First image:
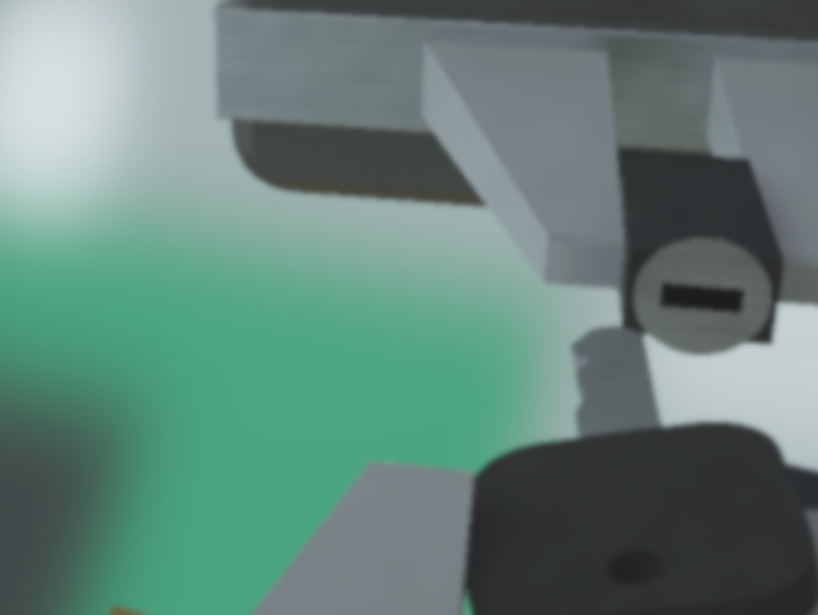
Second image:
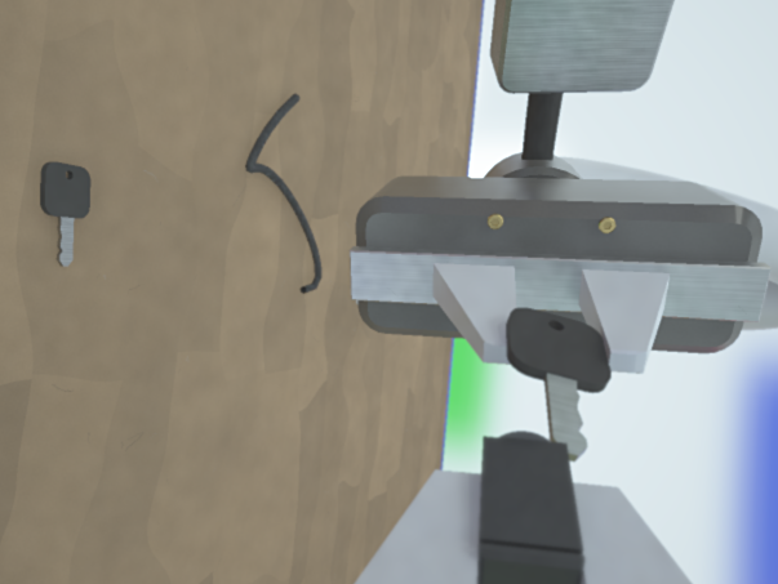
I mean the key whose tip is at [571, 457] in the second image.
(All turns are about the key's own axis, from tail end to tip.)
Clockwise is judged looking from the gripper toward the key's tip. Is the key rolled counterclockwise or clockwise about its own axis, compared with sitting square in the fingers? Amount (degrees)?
counterclockwise, 15°
